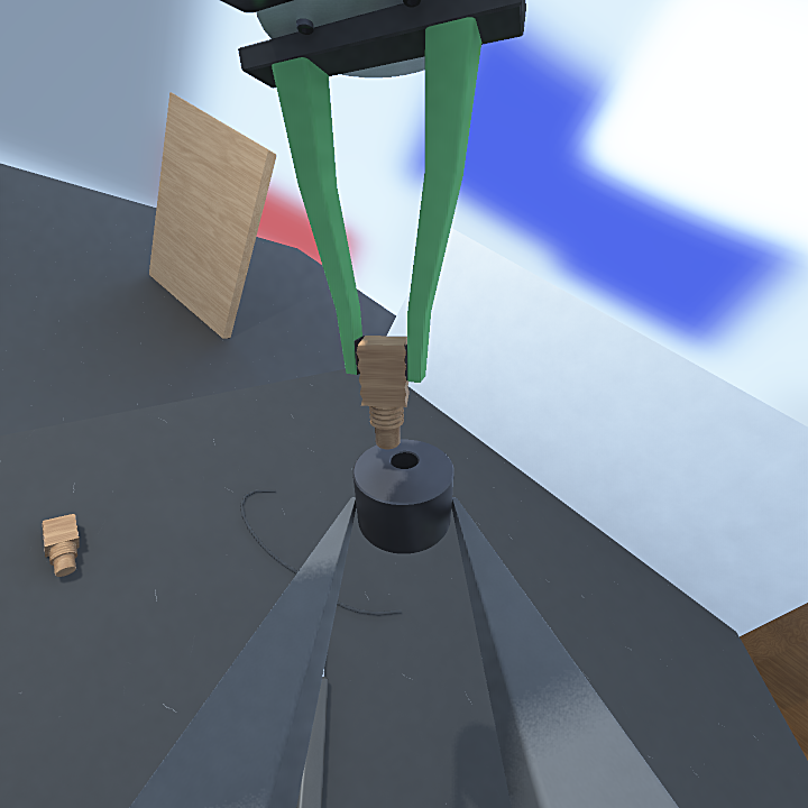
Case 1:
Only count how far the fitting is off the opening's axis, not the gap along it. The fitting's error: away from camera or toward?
Away from the camera.
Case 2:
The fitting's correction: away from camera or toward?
Toward the camera.
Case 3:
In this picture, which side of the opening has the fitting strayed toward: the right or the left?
It has strayed toward the left.
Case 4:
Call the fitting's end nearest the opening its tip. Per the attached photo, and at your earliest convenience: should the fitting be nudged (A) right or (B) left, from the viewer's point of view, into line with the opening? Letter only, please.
A
